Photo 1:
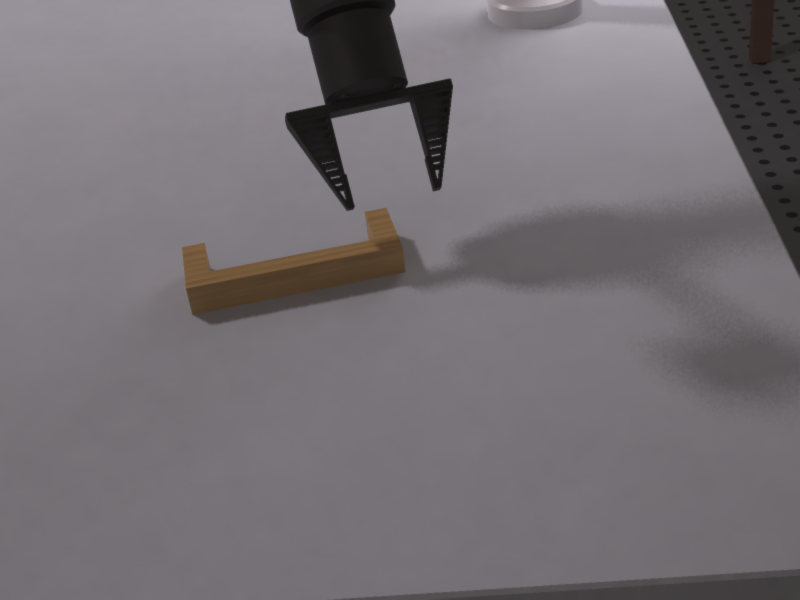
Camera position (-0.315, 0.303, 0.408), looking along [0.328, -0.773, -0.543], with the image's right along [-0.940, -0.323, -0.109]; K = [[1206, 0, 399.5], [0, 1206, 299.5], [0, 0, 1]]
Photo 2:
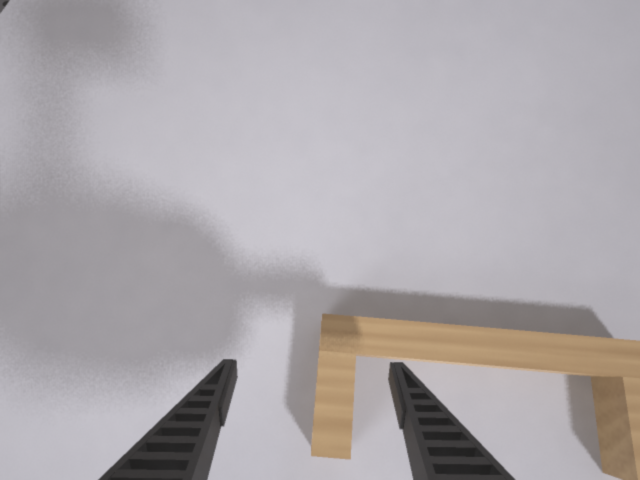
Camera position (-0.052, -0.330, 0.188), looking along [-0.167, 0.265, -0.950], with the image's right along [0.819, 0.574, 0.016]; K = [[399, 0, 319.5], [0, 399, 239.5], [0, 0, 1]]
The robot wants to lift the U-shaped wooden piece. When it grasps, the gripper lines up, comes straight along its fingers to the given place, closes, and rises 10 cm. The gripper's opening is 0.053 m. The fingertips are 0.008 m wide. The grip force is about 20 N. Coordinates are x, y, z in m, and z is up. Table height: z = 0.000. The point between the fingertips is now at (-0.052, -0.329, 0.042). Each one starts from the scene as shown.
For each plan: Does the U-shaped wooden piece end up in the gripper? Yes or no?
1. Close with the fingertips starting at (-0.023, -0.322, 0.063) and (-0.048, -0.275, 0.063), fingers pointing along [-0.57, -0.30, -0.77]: No
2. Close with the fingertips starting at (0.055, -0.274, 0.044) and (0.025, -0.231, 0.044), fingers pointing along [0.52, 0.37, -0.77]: No
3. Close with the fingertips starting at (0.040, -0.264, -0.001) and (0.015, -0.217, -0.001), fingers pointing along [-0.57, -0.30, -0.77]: No
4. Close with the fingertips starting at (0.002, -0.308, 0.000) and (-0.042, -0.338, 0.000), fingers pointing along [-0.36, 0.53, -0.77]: No
